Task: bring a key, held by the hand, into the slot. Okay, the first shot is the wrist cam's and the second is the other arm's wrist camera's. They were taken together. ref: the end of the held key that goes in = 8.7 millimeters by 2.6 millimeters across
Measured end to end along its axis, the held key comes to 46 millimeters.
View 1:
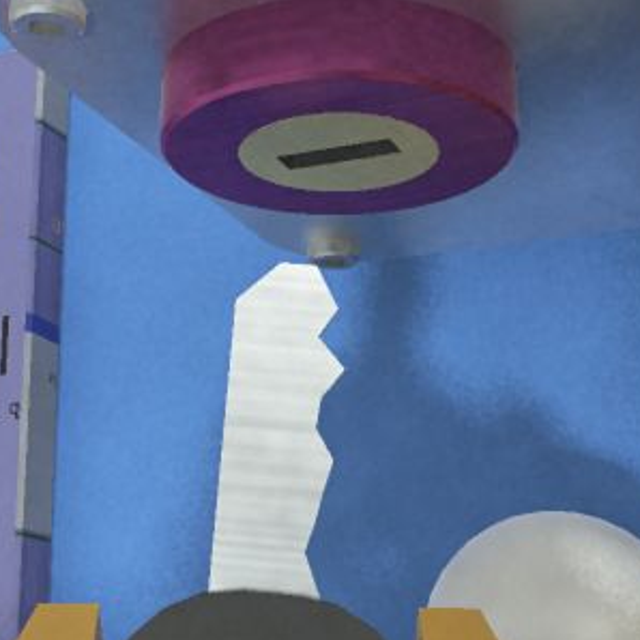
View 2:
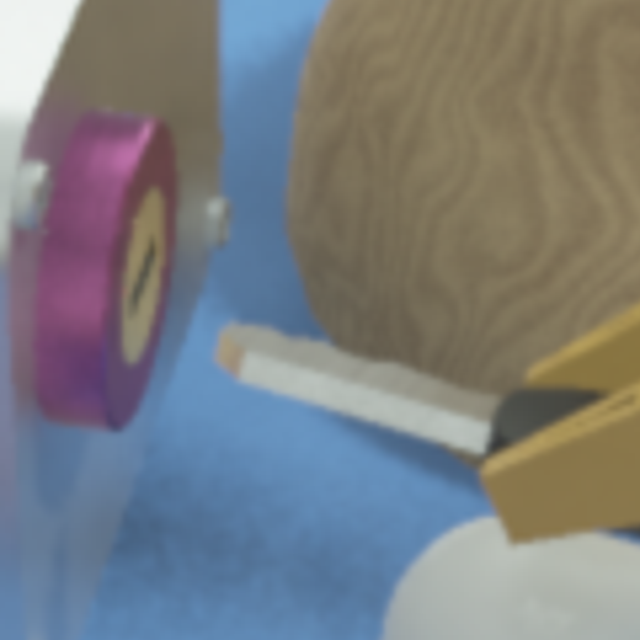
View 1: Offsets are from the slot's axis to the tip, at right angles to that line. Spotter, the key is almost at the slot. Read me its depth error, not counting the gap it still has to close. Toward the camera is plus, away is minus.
-3.7 mm

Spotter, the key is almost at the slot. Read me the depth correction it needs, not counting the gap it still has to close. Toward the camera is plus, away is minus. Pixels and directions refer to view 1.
+3.7 mm

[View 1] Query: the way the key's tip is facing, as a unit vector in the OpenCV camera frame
[0.09, -0.97, 0.21]

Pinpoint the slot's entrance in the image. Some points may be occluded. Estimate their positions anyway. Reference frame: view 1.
[338, 154]

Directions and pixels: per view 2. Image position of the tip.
[221, 341]

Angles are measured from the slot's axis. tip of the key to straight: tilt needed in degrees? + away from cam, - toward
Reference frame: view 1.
+7°

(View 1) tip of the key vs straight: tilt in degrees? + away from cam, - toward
-7°

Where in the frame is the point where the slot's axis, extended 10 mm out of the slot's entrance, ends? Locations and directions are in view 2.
[261, 292]

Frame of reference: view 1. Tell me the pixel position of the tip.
[298, 267]

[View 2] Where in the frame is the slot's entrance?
[143, 276]

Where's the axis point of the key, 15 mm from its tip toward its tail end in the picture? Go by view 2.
[395, 393]

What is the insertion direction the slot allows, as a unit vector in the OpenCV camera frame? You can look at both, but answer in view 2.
[-0.98, -0.14, 0.14]

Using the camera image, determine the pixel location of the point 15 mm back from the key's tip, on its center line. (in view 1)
[281, 471]

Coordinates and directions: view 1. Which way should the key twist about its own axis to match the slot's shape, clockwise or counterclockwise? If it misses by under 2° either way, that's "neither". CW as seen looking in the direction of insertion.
counterclockwise

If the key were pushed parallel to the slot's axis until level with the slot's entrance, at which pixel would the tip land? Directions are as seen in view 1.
[298, 173]

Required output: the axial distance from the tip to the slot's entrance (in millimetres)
7.5

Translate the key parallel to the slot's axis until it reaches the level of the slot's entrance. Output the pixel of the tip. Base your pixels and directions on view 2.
[131, 329]

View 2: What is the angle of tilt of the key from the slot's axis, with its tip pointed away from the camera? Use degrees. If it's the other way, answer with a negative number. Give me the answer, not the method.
+2
